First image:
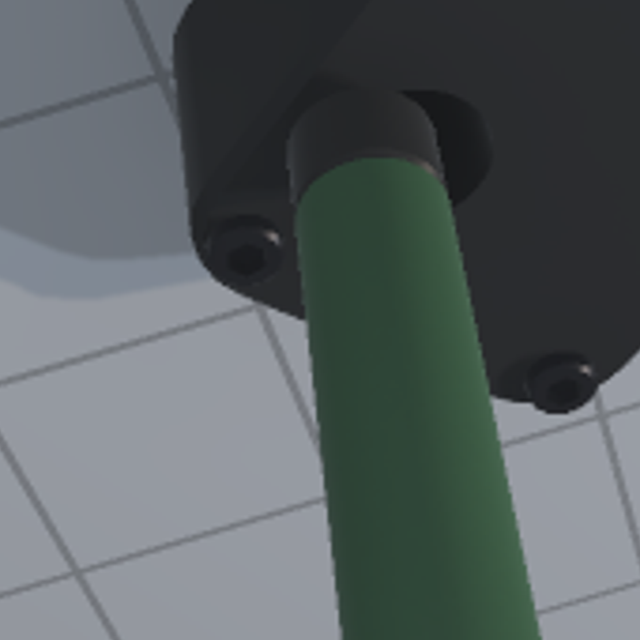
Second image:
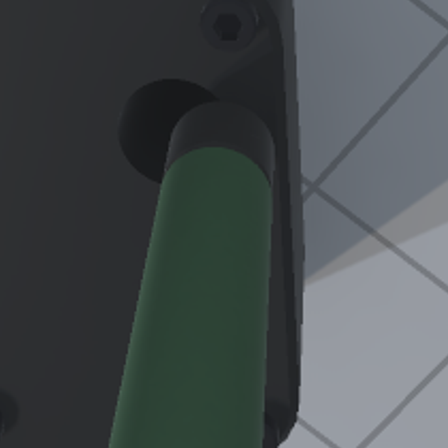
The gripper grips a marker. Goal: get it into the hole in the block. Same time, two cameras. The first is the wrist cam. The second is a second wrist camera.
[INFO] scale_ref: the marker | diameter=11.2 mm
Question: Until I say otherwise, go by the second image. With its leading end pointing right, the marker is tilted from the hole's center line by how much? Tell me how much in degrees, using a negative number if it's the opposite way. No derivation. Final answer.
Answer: -1
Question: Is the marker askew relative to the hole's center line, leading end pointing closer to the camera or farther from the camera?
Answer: Farther
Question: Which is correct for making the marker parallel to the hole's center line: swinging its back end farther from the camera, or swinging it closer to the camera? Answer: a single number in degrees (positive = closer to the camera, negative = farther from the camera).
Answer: -2
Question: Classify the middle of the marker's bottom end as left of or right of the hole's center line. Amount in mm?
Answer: Right, 5.2 mm
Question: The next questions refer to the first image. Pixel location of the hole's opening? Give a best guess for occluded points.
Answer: (411, 157)
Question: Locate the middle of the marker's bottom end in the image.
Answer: (360, 139)
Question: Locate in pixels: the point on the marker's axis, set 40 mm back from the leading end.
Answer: (426, 551)
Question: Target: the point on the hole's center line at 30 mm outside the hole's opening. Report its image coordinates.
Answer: (483, 438)
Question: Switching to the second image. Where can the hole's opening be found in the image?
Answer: (175, 133)
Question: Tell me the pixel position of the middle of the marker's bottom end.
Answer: (222, 144)
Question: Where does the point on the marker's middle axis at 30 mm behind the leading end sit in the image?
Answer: (196, 361)
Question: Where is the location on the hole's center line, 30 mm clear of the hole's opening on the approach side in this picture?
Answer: (125, 349)
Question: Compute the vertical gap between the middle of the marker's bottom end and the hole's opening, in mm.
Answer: 1.5 mm
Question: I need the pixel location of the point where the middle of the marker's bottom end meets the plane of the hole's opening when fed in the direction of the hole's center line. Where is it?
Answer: (223, 136)
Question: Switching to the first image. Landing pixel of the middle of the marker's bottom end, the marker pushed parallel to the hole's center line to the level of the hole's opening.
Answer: (357, 127)
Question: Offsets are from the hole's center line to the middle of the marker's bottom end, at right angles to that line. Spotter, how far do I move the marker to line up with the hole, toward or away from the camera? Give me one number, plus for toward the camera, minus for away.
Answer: -4.0 mm
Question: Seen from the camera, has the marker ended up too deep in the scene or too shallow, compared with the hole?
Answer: Too shallow
